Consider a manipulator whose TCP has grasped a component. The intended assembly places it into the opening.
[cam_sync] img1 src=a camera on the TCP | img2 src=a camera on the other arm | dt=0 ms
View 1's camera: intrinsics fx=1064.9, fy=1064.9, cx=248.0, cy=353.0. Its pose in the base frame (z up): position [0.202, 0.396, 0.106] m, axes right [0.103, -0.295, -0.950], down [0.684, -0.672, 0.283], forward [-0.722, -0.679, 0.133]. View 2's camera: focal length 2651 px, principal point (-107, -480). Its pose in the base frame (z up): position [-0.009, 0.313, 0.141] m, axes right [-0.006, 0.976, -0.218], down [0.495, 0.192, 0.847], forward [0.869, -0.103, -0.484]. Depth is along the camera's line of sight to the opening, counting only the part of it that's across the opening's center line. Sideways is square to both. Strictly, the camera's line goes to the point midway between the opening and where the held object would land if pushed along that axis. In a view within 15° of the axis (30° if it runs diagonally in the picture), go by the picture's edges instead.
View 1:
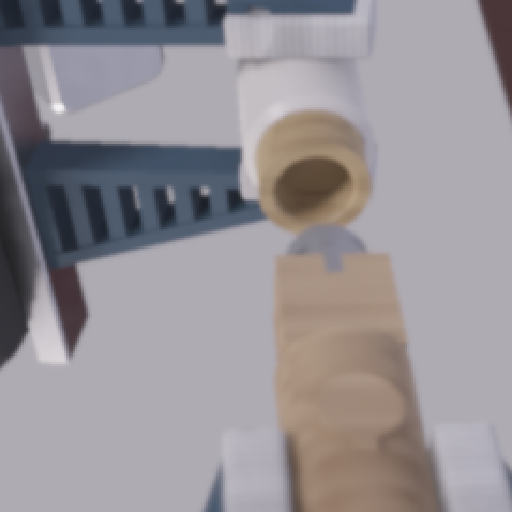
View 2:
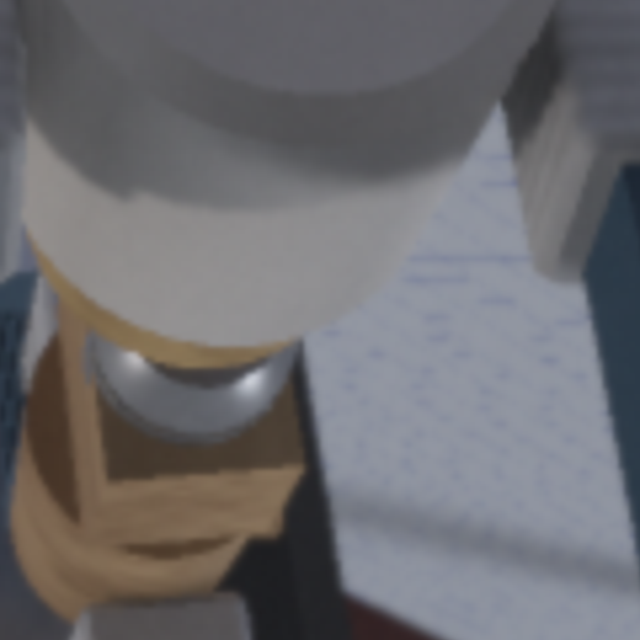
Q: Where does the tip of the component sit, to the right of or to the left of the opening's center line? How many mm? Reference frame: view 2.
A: 1.9 mm right

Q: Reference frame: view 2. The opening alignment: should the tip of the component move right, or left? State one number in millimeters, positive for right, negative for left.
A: -1.9

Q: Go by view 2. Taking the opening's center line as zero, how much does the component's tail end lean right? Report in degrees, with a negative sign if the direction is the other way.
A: 0

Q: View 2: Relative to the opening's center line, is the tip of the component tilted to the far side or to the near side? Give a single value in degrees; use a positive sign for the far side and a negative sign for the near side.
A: 0
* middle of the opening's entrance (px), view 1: (315, 191)
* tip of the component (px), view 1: (324, 250)
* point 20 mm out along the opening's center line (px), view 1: (332, 300)
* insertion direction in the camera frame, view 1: [-0.05, -0.70, 0.71]
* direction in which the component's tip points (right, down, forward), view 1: [-0.04, -0.70, 0.71]
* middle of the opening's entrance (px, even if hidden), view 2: (192, 195)
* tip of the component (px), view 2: (202, 302)
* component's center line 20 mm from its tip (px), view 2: (157, 421)
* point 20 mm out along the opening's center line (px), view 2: (143, 337)
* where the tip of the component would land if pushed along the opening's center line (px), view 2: (242, 200)
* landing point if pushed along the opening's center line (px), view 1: (312, 177)
